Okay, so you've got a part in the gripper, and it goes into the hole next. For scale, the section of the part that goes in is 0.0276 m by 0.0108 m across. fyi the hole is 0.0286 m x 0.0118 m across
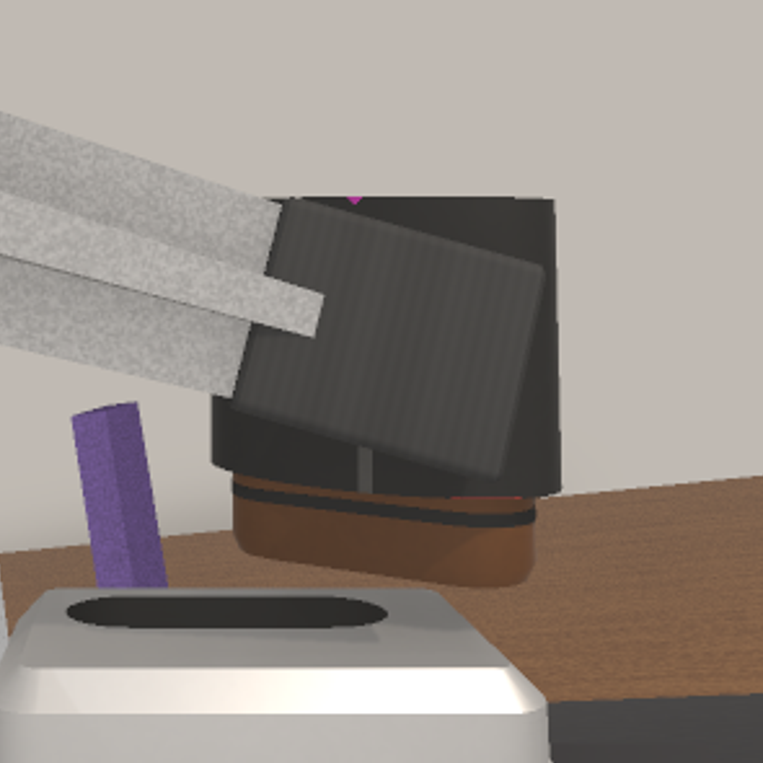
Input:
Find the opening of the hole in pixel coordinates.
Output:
(226, 611)
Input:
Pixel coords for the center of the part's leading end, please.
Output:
(377, 559)
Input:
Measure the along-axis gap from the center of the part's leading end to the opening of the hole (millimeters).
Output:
4.4 mm
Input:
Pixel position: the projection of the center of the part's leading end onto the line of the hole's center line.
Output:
(225, 559)
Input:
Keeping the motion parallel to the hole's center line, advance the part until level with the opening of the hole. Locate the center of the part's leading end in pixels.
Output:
(378, 611)
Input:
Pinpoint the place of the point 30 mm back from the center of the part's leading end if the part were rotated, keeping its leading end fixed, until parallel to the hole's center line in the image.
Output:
(367, 224)
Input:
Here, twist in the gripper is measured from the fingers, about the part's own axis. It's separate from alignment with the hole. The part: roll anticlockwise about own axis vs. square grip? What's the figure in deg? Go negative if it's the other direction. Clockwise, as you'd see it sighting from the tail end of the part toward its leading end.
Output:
-30
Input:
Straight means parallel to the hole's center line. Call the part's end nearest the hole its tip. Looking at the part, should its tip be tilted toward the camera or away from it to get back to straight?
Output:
toward
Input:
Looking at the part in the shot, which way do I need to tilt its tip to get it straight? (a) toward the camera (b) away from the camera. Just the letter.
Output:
a
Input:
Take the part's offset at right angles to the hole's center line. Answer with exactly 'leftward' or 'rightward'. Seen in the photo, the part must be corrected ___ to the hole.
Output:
leftward
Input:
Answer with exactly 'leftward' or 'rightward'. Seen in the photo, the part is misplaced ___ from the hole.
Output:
rightward
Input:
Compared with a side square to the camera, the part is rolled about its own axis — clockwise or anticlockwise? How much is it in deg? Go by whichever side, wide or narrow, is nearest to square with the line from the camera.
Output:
clockwise, 19 degrees
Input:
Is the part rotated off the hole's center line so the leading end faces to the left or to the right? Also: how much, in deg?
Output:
left, 1 degree
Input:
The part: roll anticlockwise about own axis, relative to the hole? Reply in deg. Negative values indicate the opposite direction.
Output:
-30
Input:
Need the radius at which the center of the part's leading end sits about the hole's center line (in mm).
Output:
13.5 mm
